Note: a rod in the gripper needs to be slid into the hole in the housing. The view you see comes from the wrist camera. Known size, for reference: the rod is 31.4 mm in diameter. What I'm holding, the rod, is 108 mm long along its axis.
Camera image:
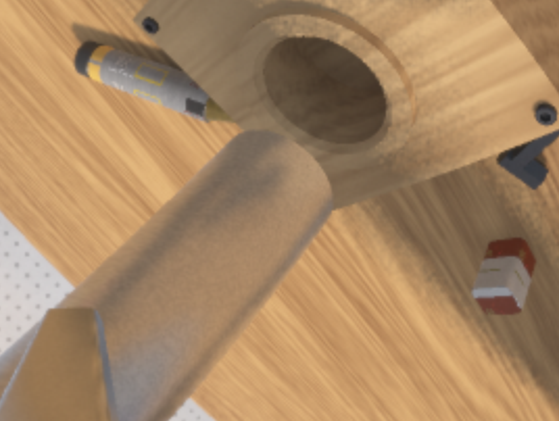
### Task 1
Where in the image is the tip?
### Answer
(275, 184)
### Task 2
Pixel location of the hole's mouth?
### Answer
(319, 97)
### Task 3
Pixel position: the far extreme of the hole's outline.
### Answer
(297, 133)
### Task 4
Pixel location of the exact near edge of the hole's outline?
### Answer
(345, 54)
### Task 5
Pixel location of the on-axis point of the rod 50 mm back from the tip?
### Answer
(147, 326)
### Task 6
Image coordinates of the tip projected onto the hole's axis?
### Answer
(275, 166)
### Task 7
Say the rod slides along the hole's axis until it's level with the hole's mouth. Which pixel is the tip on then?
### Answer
(319, 116)
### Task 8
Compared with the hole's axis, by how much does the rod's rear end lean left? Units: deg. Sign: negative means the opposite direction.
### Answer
5.2
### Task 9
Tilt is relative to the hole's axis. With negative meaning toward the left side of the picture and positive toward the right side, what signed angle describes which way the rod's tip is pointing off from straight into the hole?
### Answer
+5.2°
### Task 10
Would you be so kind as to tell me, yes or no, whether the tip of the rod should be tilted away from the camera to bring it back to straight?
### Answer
No
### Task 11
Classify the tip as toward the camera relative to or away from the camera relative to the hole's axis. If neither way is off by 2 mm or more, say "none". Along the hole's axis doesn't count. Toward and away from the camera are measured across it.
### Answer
Away
